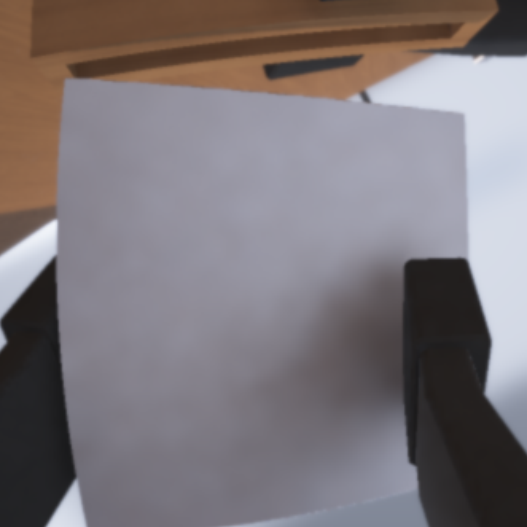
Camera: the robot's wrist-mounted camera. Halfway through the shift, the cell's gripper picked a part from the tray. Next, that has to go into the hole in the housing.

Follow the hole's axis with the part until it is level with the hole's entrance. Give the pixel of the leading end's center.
(271, 45)

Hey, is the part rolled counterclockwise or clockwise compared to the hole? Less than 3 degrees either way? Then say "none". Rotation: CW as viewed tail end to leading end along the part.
clockwise

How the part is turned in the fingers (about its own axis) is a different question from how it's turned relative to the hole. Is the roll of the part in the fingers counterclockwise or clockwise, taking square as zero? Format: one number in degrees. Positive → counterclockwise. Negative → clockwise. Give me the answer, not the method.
-27

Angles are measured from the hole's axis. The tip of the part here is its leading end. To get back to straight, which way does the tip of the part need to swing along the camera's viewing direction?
Away from the camera

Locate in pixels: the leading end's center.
(279, 98)

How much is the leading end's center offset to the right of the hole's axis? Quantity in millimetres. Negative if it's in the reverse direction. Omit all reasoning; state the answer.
-0.2

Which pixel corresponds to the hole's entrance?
(272, 45)

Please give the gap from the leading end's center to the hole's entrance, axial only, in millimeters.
8.9

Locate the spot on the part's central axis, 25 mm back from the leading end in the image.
(279, 266)

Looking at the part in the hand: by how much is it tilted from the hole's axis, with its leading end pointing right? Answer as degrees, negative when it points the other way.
10
